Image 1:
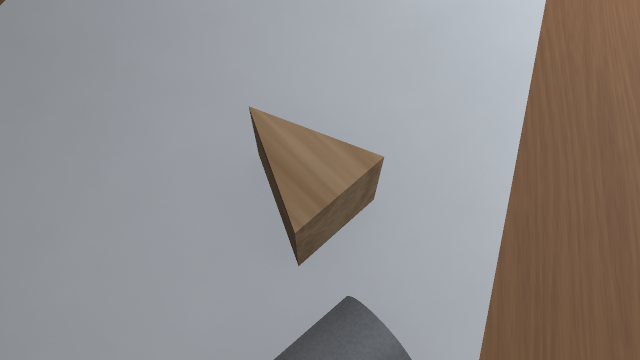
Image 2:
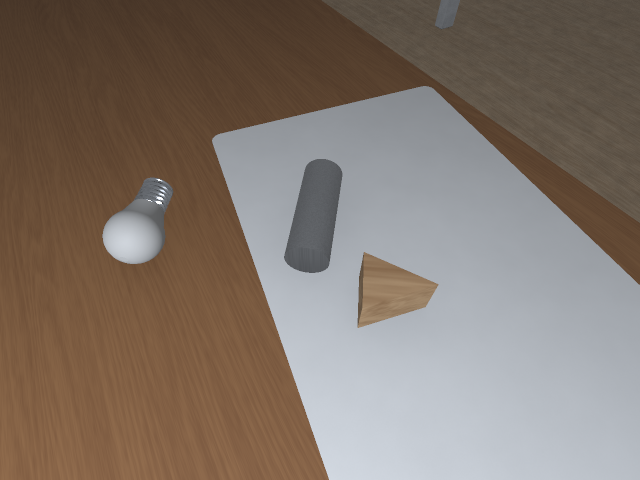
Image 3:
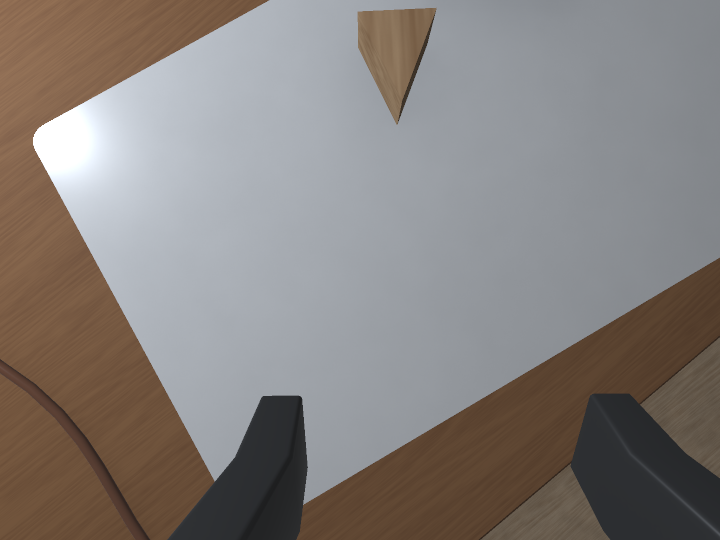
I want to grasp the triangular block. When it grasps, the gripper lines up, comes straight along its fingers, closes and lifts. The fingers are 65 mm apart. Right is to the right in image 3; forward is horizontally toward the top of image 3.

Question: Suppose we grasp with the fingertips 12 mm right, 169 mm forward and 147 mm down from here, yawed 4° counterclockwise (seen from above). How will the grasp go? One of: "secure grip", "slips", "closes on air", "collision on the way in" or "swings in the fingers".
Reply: secure grip
